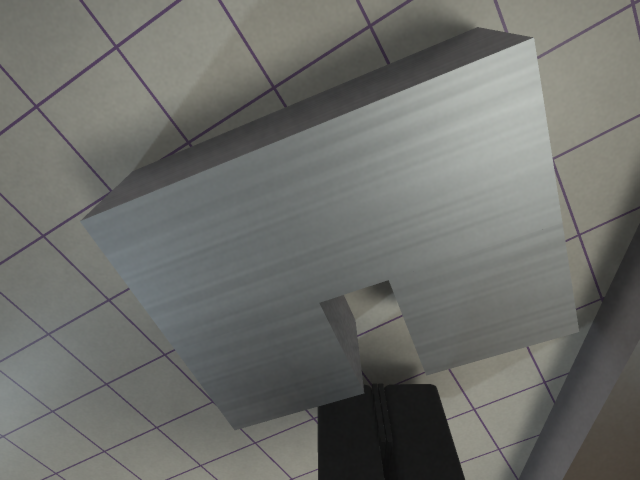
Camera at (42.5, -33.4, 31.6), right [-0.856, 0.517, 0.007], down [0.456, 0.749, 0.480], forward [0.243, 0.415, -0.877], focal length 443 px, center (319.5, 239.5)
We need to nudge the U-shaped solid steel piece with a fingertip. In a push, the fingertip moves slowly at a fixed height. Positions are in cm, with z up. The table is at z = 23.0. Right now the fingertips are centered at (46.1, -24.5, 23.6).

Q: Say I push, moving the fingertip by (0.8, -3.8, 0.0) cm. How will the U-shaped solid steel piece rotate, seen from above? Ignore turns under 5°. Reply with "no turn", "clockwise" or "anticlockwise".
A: clockwise
